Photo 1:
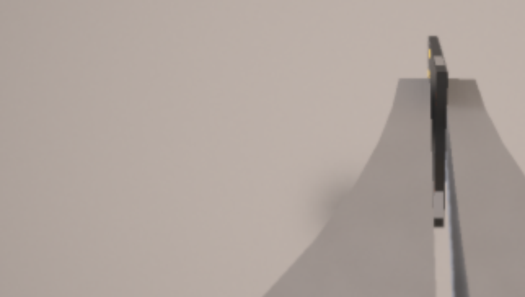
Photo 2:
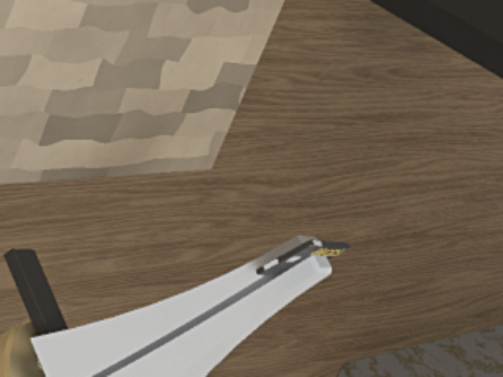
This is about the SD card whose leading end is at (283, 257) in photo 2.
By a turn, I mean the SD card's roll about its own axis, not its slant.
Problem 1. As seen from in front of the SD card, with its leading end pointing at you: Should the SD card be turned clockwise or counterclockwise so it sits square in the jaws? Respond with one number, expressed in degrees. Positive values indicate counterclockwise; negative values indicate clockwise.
3

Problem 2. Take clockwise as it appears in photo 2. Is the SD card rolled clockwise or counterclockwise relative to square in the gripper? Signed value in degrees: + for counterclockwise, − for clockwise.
-3

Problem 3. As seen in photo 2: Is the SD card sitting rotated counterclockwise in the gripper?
No
